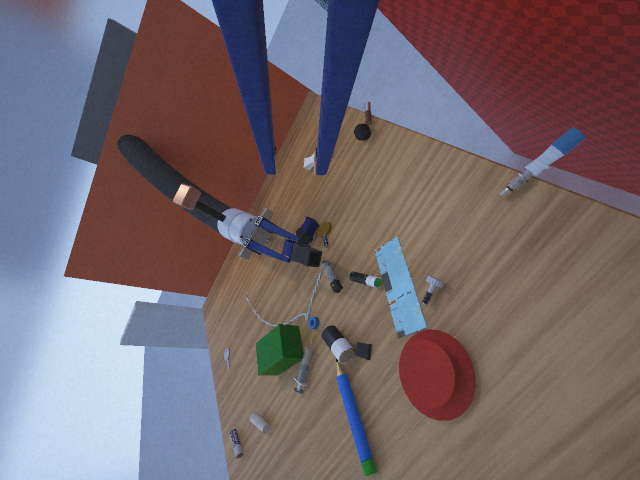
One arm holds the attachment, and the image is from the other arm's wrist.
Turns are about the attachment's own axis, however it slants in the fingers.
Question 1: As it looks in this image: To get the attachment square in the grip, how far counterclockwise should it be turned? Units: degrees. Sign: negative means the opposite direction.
-20
